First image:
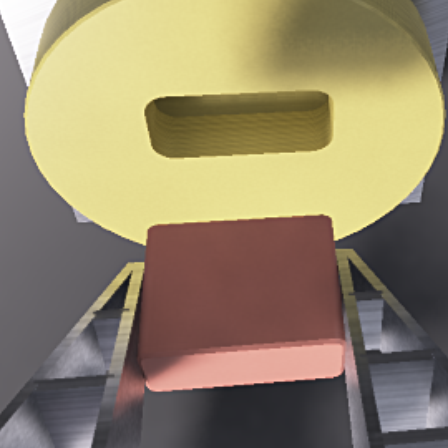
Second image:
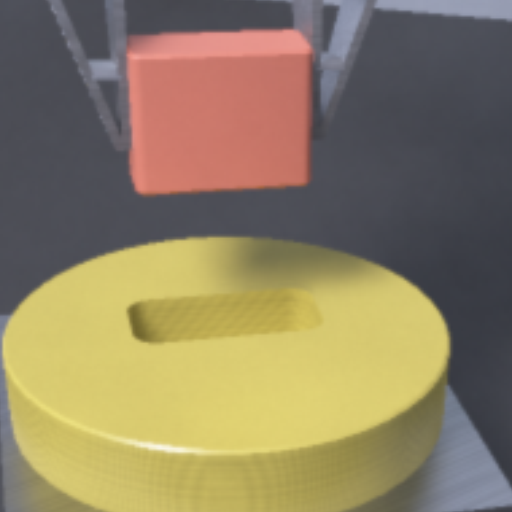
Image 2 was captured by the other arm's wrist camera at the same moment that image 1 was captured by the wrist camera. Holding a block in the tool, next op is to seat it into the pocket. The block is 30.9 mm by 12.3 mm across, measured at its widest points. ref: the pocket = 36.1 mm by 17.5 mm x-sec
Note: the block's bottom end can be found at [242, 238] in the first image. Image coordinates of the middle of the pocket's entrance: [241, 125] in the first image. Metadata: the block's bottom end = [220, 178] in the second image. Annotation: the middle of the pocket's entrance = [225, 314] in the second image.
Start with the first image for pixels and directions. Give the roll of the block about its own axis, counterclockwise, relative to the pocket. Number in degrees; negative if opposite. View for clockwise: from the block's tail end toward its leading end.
0
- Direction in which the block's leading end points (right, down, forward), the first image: [-0.10, -0.75, 0.66]
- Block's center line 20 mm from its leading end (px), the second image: [218, 66]
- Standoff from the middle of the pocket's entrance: 0.0272 m
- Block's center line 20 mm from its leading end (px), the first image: [244, 343]
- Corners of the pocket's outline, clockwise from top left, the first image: [140, 97], [335, 89], [332, 150], [154, 159]
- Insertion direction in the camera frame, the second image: [-0.04, 0.83, 0.56]
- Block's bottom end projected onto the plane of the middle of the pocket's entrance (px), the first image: [240, 124]
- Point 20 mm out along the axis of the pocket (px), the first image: [243, 206]
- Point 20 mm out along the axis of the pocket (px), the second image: [223, 216]
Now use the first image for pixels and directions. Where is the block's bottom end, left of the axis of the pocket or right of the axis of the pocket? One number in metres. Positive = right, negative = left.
-0.0003
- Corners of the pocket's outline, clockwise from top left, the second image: [124, 301], [307, 286], [328, 328], [135, 345]
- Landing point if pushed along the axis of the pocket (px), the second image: [223, 314]
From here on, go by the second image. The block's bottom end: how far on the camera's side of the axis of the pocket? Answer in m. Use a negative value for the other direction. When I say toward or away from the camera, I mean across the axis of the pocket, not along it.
-0.0003
